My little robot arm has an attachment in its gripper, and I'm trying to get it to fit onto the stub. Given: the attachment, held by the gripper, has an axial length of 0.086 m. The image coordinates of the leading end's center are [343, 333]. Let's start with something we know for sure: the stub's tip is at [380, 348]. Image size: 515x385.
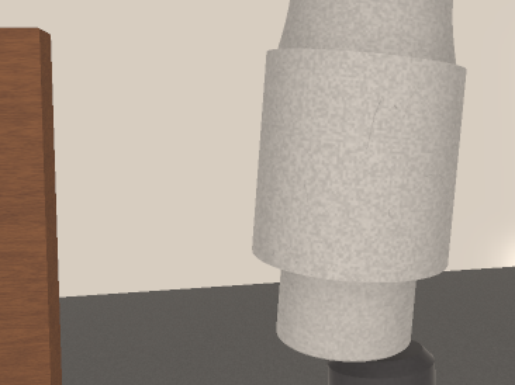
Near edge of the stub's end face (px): [382, 361]
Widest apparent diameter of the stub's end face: 84 px
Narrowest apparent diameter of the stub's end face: 25 px
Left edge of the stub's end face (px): [338, 349]
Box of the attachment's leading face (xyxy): [276, 309, 410, 362]
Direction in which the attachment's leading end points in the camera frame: [-0.09, 0.99, 0.07]
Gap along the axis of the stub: 2.8 mm
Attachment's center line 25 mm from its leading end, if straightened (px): [340, 187]
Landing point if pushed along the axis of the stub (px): [344, 349]
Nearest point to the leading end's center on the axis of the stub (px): [380, 331]

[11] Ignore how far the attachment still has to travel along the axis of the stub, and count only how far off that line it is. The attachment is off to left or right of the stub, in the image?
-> Left

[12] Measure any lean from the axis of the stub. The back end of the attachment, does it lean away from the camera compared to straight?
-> No

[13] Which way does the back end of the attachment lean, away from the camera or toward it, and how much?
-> Toward the camera, 6 degrees.
